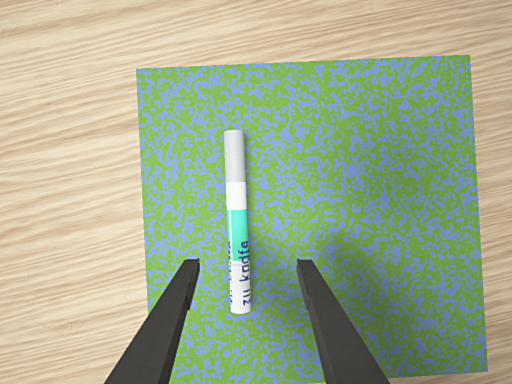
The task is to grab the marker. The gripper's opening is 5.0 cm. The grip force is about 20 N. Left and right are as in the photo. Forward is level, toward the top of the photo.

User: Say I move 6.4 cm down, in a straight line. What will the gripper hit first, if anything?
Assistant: Nothing

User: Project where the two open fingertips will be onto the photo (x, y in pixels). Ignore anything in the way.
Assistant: (213, 244) and (283, 244)

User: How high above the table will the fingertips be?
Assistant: 2.9 cm

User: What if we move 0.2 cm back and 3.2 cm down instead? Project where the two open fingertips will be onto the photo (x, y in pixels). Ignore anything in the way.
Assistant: (208, 256) and (288, 256)
